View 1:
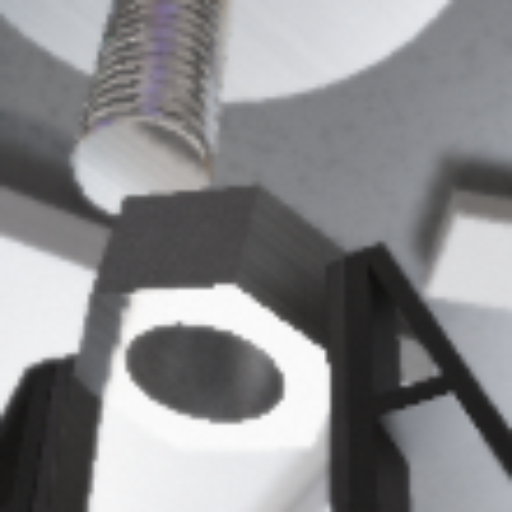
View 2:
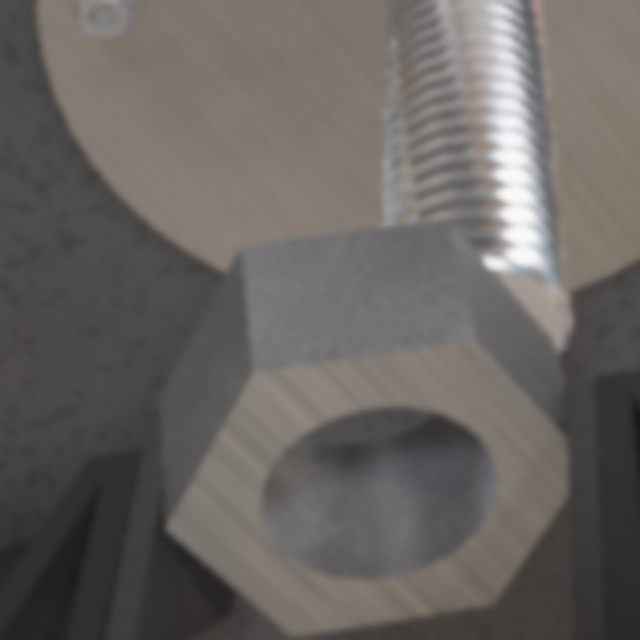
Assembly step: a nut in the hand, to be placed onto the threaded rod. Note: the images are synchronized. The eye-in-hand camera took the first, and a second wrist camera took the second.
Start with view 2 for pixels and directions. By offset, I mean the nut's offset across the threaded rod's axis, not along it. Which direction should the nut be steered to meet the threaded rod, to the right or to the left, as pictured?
It should be steered to the right.
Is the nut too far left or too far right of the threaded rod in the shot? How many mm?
Left, 9.2 mm
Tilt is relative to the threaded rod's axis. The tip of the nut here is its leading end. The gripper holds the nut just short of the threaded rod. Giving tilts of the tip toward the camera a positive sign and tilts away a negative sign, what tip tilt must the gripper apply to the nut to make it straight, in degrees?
+2°
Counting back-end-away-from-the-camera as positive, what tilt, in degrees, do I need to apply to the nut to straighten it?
2 degrees
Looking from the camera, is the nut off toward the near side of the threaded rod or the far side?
Near side
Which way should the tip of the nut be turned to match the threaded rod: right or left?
Right
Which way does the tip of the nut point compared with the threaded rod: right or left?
Left
